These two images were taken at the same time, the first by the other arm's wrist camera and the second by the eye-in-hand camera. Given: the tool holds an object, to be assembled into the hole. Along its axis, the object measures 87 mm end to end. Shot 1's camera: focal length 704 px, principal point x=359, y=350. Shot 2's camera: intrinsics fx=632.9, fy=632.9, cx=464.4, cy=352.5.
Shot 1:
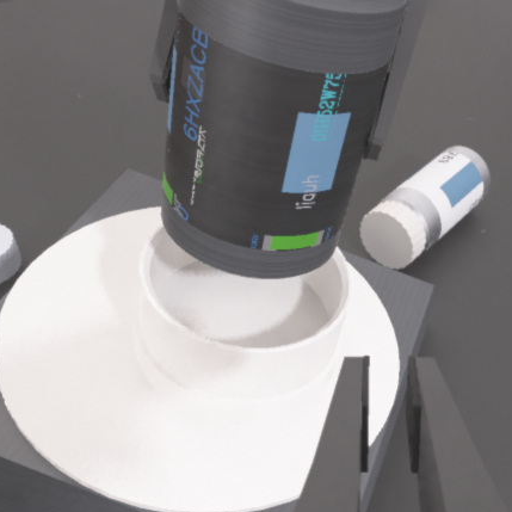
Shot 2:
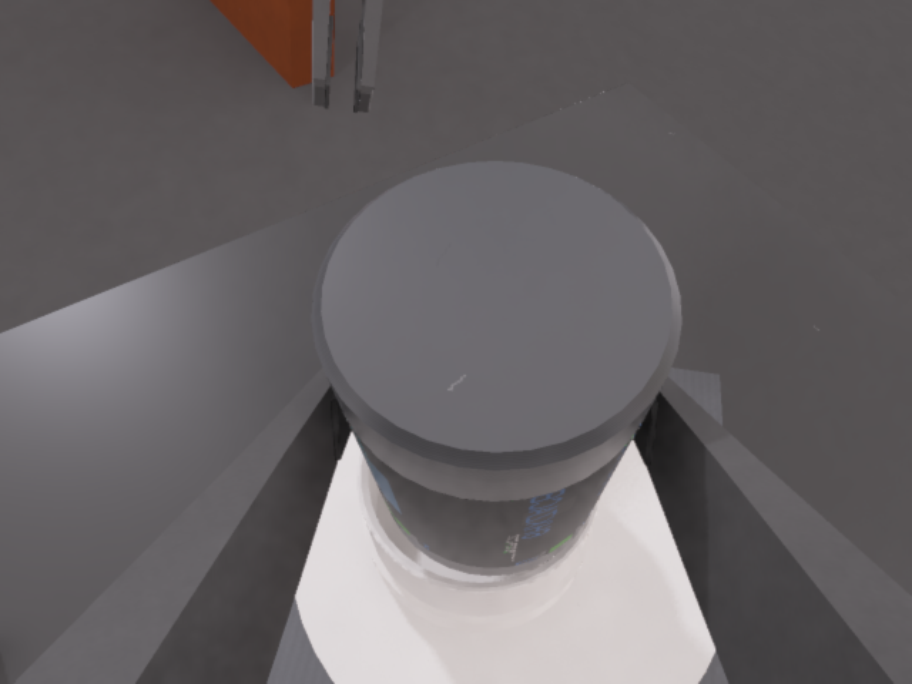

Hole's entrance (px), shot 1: x=249, y=269
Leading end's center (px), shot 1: x=251, y=226
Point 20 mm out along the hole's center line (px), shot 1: x=256, y=227
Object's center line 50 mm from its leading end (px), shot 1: x=276, y=89
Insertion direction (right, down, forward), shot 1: [-0.22, 0.63, 0.74]
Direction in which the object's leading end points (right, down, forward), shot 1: [-0.25, 0.70, 0.67]
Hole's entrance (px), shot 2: x=479, y=466
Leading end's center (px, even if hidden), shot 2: x=489, y=465
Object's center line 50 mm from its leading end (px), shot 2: x=491, y=387
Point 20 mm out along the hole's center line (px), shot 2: x=480, y=435
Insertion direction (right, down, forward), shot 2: [0.00, 0.58, 0.82]
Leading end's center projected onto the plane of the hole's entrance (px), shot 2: x=487, y=485
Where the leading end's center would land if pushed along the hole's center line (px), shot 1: x=246, y=256
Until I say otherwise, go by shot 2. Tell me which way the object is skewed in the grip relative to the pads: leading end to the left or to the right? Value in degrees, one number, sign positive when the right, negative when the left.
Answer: 1
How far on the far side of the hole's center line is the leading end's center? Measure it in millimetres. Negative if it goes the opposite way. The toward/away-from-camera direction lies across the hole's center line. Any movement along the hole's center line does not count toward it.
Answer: -6
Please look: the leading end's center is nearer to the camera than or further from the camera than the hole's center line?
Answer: Nearer
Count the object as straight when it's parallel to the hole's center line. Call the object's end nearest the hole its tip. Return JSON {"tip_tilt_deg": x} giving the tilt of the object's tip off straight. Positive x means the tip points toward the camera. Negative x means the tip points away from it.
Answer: {"tip_tilt_deg": -6}
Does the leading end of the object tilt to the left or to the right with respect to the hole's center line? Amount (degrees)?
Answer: Right, 1°
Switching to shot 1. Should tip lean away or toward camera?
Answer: away
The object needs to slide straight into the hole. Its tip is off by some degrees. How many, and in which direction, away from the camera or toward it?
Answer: 6 degrees, toward the camera.
